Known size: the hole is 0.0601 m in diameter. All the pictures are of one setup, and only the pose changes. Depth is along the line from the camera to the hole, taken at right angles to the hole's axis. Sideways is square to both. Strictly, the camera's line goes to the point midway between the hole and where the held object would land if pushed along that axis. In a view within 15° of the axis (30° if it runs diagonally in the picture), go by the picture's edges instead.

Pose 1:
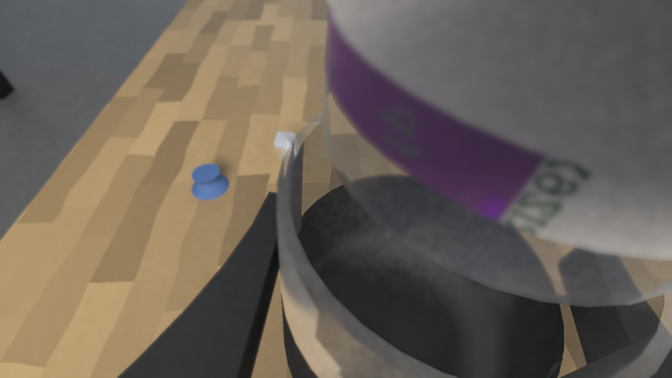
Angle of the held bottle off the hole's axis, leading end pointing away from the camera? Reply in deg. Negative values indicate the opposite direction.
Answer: 0
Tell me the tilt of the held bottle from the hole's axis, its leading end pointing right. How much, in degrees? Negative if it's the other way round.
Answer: 0
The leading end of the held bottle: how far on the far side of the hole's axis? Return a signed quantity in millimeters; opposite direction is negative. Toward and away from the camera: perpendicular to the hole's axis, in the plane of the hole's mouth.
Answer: 0.3

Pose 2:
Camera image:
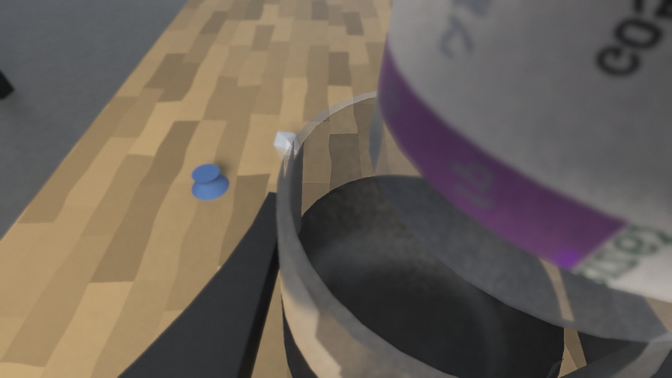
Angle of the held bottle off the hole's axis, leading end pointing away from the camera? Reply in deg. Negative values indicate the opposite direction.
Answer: 1
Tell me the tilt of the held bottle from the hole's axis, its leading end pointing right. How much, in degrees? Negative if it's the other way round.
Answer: 0

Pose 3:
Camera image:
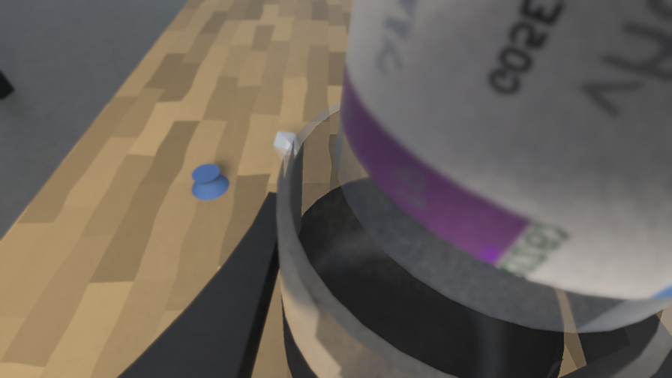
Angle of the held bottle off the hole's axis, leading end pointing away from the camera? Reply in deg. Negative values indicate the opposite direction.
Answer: 0
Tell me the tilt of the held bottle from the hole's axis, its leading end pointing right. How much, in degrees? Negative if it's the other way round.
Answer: 0
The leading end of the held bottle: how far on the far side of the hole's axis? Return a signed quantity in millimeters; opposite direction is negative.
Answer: 1.7

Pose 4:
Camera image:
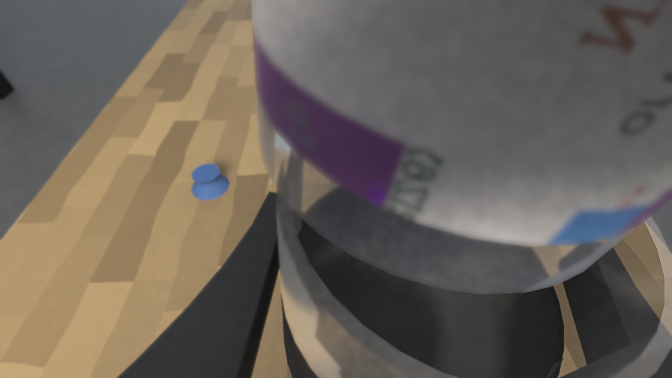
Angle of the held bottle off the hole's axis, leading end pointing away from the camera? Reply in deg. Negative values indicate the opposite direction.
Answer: -3
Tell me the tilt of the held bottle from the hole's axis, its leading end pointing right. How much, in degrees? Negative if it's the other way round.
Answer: 0

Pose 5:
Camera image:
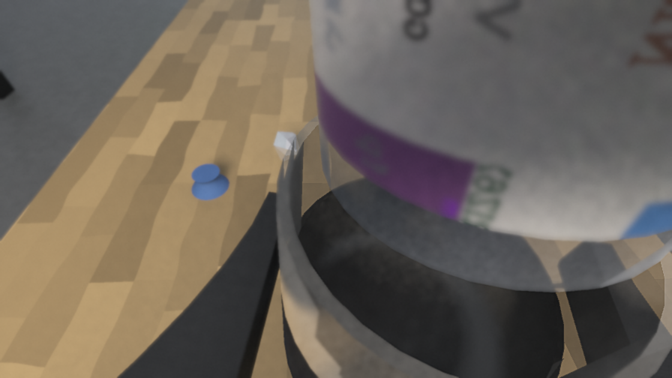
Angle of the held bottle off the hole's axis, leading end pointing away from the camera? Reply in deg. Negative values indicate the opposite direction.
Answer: -1
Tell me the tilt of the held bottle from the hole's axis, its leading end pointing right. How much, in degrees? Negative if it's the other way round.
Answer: 9
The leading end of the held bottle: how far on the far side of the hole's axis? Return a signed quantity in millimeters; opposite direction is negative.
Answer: 2.7

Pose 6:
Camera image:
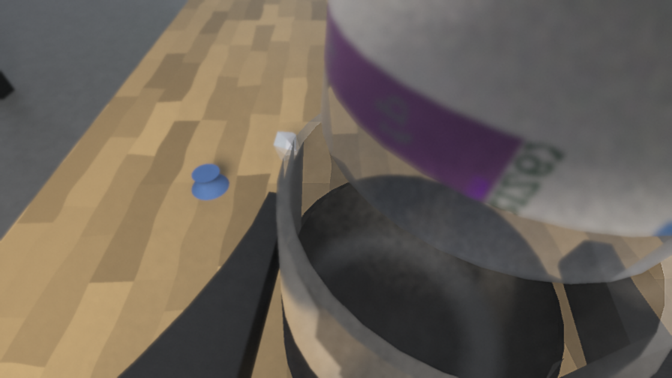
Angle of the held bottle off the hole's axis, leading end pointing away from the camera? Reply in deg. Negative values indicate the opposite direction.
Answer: 0
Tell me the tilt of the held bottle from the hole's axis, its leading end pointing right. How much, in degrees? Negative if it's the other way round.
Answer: 0
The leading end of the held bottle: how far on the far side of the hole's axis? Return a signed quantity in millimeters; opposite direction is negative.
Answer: 2.6

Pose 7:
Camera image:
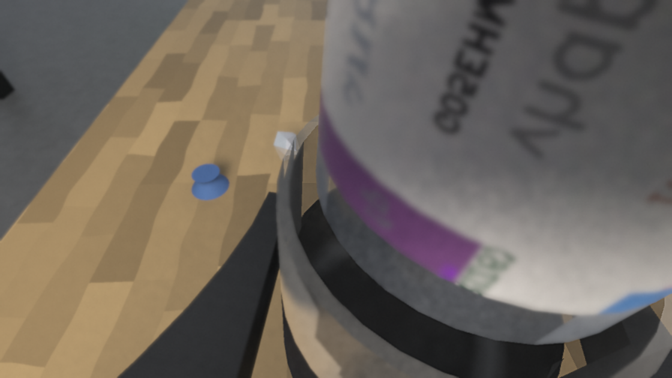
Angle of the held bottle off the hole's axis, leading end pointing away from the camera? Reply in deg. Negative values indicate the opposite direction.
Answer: 0
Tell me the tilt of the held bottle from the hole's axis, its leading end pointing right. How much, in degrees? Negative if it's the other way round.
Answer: 0
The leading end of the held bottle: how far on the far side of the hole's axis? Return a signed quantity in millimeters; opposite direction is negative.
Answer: 0.0
